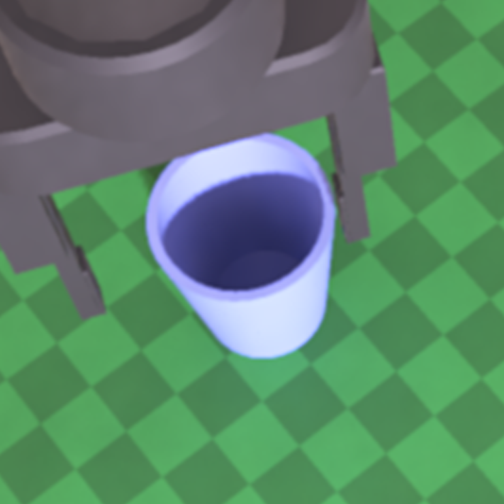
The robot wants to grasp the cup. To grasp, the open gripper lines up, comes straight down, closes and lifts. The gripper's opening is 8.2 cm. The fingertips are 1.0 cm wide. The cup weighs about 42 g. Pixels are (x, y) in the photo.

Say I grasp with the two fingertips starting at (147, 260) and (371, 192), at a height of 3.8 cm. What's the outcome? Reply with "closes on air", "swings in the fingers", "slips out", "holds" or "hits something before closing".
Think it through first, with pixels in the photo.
Way in: clear.
The fingers overlap it by 3.7 cm from their tips.
Width at the pads: 5.8 cm
Once gripped, the pads press on it about 20° from head-on.
Weight: about 42 g
Center of mass: (254, 261), 1.1 cm horizontally from the middle of where it's gripped
The pads can hold that.
Answer: holds
